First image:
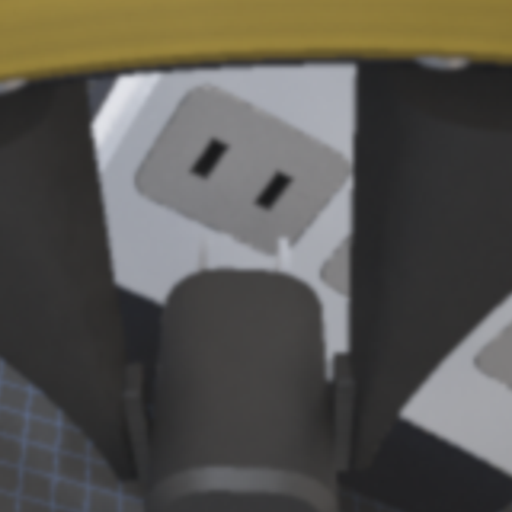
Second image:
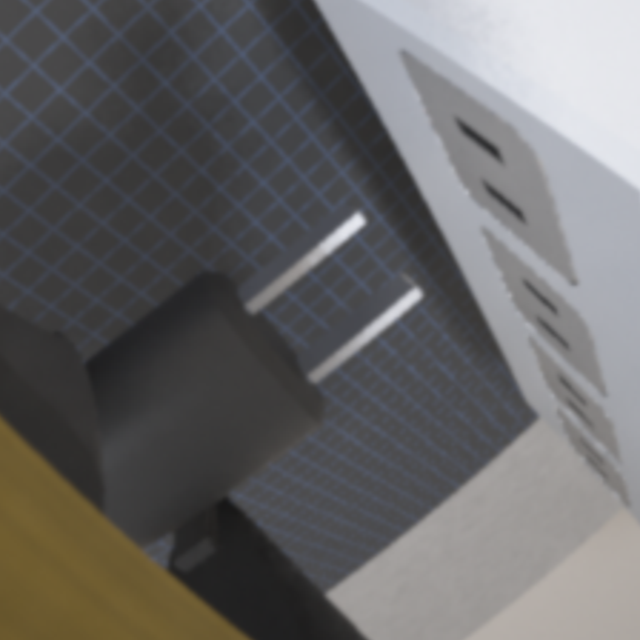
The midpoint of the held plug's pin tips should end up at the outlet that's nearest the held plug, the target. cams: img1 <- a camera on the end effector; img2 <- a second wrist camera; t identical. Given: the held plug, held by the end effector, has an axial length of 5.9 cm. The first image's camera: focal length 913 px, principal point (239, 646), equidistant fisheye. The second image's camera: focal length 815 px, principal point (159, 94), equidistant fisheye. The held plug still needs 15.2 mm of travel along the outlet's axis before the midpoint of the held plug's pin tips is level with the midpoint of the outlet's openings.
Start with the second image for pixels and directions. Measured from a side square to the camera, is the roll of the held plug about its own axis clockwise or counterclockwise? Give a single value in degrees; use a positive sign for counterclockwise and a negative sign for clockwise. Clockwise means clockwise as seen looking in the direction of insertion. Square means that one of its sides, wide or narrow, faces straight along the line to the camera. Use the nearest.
-24.7

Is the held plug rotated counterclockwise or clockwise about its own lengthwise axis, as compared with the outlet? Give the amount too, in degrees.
27.6° counterclockwise

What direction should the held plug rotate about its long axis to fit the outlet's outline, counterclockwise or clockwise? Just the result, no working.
Clockwise

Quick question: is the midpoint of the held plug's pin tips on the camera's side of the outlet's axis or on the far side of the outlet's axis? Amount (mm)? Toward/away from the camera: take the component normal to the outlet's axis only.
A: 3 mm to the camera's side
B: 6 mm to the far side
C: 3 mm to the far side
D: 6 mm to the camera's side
B

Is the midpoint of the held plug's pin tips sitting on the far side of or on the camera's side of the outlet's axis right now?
Far side

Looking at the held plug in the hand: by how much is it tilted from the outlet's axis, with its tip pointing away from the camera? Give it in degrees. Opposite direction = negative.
-1.2
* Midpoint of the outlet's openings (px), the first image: (241, 175)
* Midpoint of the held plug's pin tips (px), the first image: (243, 250)
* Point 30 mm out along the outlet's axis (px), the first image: (238, 274)
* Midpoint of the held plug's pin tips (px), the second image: (385, 246)
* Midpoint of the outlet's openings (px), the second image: (492, 172)
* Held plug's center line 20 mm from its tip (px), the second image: (260, 348)
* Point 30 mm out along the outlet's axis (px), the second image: (299, 335)
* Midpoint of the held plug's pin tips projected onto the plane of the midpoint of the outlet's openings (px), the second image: (474, 168)
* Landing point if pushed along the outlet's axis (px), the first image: (244, 202)

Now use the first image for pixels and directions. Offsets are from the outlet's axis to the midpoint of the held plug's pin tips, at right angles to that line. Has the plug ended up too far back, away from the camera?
Yes

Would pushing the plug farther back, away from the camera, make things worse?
Yes
